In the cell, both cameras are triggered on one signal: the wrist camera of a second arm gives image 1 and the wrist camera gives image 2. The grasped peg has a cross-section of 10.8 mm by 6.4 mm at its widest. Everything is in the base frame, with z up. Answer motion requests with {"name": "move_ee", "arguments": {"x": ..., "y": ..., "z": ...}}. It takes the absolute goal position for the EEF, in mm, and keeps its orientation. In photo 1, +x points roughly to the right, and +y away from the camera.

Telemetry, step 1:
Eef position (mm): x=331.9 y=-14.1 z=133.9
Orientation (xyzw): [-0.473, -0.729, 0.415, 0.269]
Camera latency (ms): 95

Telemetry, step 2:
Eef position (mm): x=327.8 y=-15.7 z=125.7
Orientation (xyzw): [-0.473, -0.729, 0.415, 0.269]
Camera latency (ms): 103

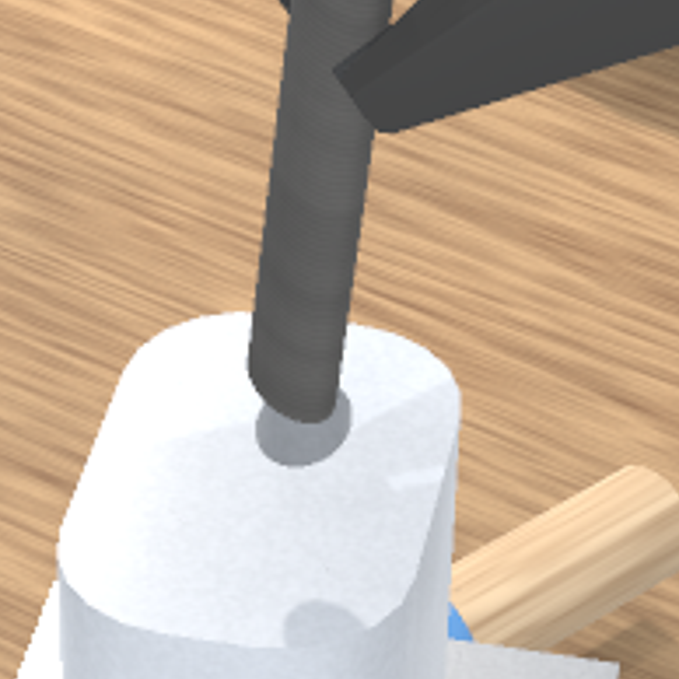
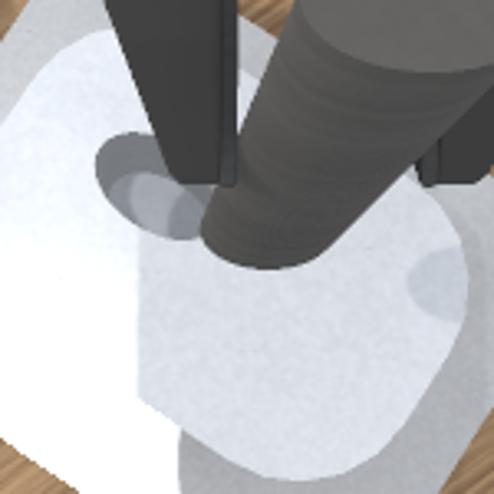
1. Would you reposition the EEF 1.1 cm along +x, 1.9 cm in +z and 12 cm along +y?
{"name": "move_ee", "arguments": {"x": 338.8, "y": 104.3, "z": 144.7}}
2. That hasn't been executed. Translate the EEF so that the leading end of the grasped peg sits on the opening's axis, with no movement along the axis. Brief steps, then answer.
Now at x=327.8 y=-15.7 z=125.7
Move by x=0.8 y=10.0 z=0.0
x: 327.8 + 0.8 = 328.6
y: -15.7 + 10.0 = -5.7
z: 125.7 + 0.0 = 125.7
So: {"name": "move_ee", "arguments": {"x": 328.6, "y": -5.7, "z": 125.7}}
